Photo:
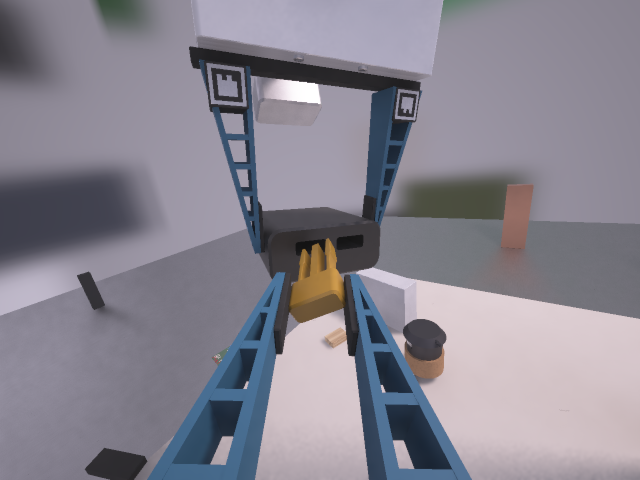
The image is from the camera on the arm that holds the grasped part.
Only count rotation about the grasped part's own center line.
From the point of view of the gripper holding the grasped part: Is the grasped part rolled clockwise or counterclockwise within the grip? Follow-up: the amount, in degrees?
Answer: Counterclockwise, 29 degrees
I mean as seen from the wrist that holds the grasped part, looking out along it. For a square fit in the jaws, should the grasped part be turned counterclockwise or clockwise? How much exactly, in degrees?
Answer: Clockwise, 29 degrees
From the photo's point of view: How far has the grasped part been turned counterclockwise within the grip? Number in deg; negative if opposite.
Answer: +29
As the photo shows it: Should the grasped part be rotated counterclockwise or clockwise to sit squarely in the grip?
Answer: Clockwise
